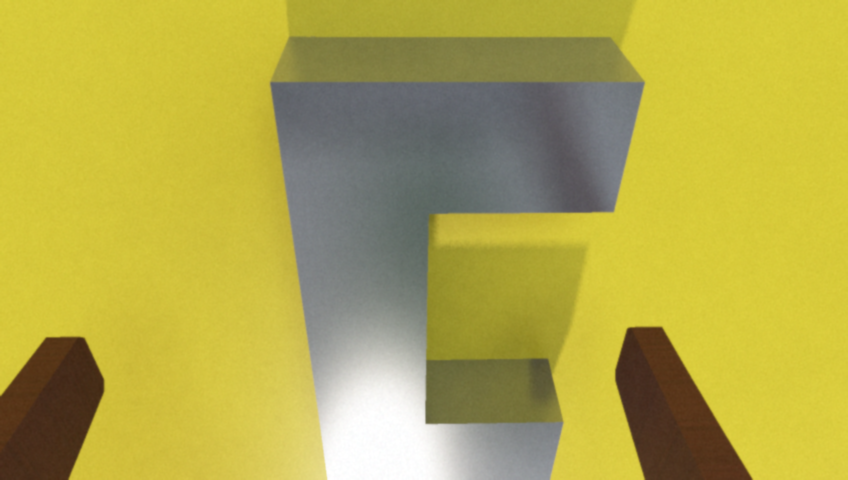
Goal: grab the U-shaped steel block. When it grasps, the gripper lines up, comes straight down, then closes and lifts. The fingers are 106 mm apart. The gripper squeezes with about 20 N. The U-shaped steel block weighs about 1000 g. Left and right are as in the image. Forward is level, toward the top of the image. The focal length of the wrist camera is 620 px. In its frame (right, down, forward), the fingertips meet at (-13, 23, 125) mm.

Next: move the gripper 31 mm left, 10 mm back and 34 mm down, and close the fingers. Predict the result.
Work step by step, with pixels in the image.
Open fingertips: (36, 287) and (456, 281)
Their height above the table: 6 mm
Way in: clear.
The fingers overlap it by 17 mm from their tips.
Width at the pads: 27 mm
Once gripped, the pads press on it head-on.
Weight: about 1000 g
Center of mass: (418, 301), 13 mm horizontally from the middle of where it's gripped
The pads can hold that.
Answer: It's held firmly, and lifts cleanly.

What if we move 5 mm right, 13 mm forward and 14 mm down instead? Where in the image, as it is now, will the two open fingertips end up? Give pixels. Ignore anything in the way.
(125, 262) and (636, 255)

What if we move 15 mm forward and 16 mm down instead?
(100, 251) and (613, 244)
